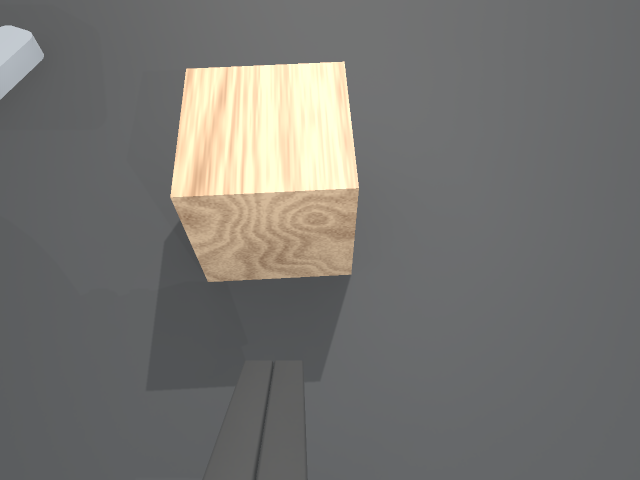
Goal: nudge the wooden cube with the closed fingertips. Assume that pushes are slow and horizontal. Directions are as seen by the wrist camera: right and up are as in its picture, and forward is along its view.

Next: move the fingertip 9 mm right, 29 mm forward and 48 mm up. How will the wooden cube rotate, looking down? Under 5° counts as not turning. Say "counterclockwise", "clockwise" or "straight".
counterclockwise
